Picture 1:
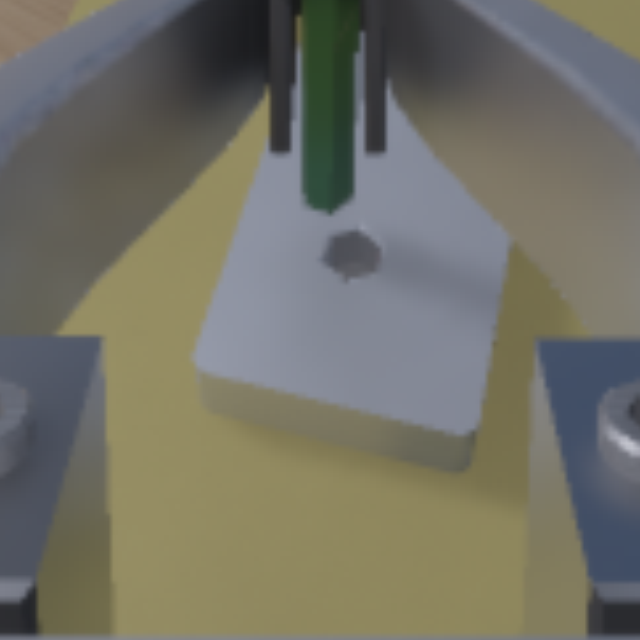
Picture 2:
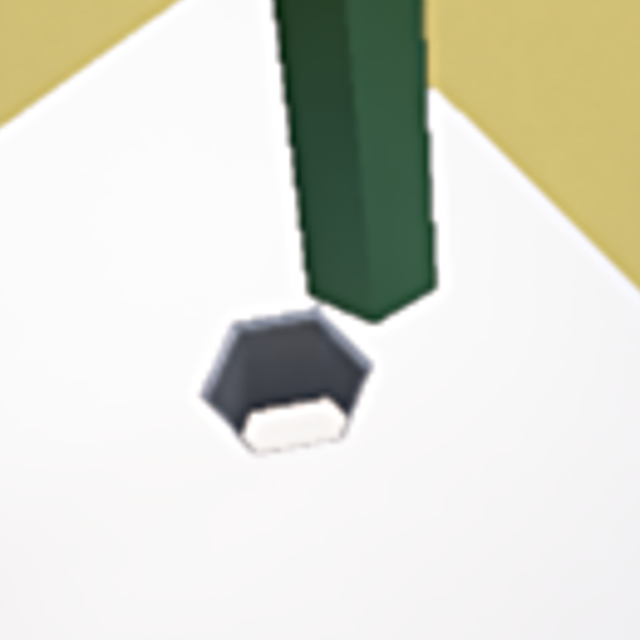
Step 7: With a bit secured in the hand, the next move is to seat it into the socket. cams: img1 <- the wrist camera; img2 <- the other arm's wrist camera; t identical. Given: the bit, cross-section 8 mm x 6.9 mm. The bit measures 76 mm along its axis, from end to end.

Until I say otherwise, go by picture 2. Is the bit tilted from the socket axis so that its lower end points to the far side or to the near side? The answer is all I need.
far side
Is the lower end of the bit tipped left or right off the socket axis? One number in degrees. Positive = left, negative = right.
1.2
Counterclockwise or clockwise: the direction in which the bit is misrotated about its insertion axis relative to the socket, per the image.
counterclockwise
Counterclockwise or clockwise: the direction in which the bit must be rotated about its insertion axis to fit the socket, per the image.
clockwise
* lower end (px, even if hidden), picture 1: (326, 192)
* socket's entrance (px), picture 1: (352, 252)
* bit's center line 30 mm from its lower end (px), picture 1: (328, 54)
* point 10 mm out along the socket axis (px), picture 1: (353, 214)
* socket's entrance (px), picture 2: (286, 379)
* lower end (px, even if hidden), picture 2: (371, 264)
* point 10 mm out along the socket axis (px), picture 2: (269, 282)
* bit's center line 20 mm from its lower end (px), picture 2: (352, 49)
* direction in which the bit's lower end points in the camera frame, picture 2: [0.00, 0.37, 0.93]
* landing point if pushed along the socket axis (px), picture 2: (383, 361)
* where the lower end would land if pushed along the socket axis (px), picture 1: (326, 230)
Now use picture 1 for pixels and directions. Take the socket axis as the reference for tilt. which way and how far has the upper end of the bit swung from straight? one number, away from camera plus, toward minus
+2.1°
